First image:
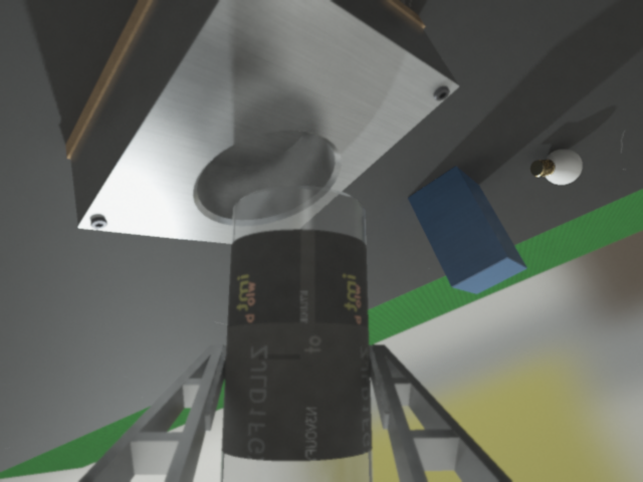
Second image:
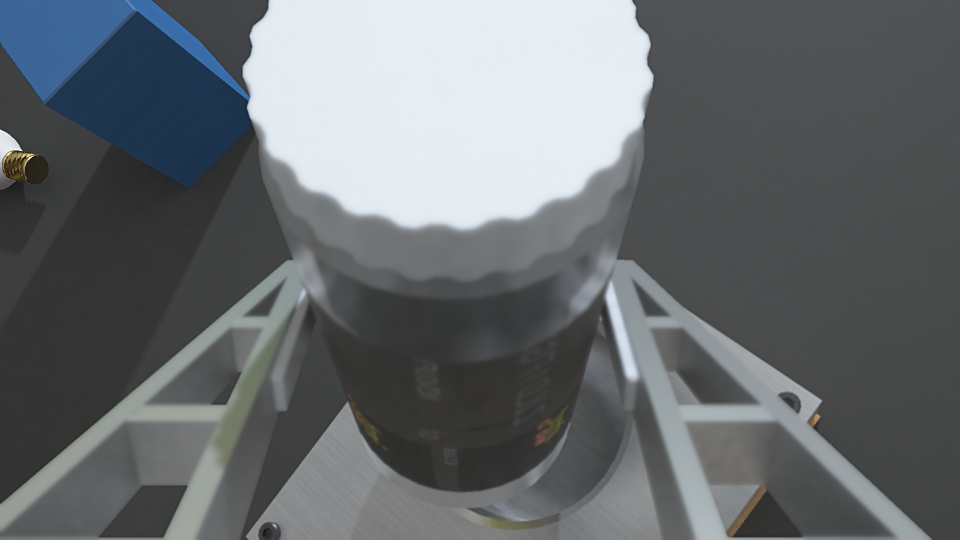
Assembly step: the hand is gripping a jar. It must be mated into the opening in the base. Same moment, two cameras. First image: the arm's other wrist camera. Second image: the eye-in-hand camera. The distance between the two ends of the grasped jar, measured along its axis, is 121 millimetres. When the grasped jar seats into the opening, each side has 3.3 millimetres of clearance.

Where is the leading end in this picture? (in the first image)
(299, 208)

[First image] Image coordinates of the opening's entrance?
(269, 184)

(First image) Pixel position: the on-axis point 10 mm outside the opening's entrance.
(276, 203)

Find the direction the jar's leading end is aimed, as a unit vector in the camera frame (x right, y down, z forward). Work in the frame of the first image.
[0.00, -0.96, 0.26]

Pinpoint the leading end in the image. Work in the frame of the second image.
(464, 403)

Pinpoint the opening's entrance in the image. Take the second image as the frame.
(512, 403)

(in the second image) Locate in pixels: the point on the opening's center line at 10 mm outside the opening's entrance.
(501, 398)

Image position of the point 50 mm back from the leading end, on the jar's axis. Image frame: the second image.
(460, 313)

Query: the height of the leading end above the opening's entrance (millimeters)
15.6 mm

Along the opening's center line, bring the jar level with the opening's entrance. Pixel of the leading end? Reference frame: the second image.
(483, 411)

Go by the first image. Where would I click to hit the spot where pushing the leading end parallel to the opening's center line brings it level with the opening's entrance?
(288, 177)

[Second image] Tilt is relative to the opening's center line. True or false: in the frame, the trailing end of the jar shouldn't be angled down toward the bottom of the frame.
False

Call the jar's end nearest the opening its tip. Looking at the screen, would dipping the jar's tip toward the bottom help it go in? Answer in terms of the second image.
No

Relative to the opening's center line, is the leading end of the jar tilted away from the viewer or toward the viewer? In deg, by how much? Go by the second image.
away, 11°

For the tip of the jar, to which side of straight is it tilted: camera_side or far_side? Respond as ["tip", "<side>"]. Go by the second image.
["tip", "far_side"]

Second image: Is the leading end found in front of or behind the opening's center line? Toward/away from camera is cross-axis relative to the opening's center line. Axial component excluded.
behind

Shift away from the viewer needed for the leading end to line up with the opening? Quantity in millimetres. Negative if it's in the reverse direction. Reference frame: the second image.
-6.6
